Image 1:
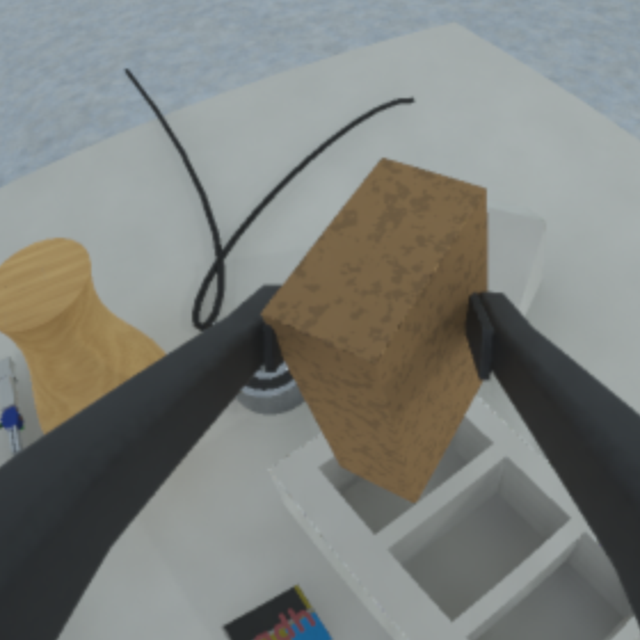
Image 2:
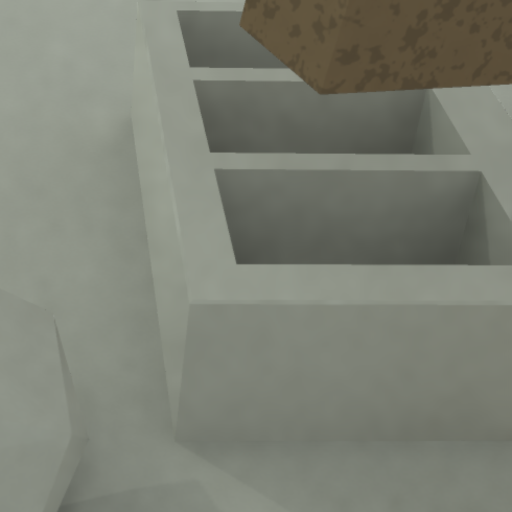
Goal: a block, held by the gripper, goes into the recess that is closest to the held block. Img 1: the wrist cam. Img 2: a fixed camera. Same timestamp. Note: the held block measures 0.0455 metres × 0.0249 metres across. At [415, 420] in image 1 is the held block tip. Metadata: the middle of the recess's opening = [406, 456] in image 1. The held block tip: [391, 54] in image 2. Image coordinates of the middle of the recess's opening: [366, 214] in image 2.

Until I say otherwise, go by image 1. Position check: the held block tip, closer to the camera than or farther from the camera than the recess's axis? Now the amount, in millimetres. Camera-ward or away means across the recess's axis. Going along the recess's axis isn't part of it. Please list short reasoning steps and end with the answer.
Image 1: lower end at [415, 420], recess at [406, 456]
Image 2: lower end at [391, 54], recess at [366, 214]
Let g be the gap along the axis, d the offset away from image 1's camera, and s the offset to the right in image 1
s ≈ 2.9 mm
In image 1 it looks 10.5 mm out along the axis: 0.46 g + 0.89 d - 0.01 s = 10.5
In image 2 it looks 26.7 mm out along the axis: 0.85 g - 0.49 d + 0.17 s = 26.7
Solving: g = 29.0 mm, d = -3.2 mm
Final answer: closer, 3.2 mm
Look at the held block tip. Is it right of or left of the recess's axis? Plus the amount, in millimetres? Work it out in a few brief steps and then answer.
Lower end at [415, 420], recess at [406, 456]
Gap along the axis ≈ 29.0 mm
Pushed straight in, it lands at [415, 464]
Its miss has a component of 8.6 px right
Scale that way ≈ 2.99 px/mm
Offset = 8.6 / 2.99 = 2.9 mm
Final answer: right, 2.9 mm
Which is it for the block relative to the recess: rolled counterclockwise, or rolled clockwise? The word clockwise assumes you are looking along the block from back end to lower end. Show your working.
Across its lower end, its midline runs from [379, 404] to [453, 437]
Matched to the recess, that would run from [389, 393] to [443, 449]
So it's rolled about 22° counterclockwise
Final answer: counterclockwise
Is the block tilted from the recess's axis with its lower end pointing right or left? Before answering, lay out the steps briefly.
Lower end at [415, 420]
50 mm back along its center line: [396, 328]
If it were straight, that would be at [415, 311]
The difference has a component of 19.2 px left
At about 4.35 px/mm, that's 19.2 / 4.35 = 4.4 mm
Its back end leans asin(4.4 / 50) = 5° that way, so its lower end points right
Final answer: right
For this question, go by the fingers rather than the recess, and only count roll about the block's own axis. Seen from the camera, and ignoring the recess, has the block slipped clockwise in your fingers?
Yes
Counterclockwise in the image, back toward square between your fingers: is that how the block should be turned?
Yes
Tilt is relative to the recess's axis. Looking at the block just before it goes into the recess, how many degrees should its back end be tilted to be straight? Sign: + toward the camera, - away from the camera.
-6°
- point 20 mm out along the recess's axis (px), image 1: [405, 426]
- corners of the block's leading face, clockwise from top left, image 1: [414, 345], [486, 375], [415, 504], [340, 466]
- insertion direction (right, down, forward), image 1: [0.02, 0.63, 0.77]
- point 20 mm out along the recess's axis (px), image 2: [388, 115]
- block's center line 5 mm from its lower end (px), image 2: [400, 26]
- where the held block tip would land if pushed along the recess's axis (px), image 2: [359, 201]
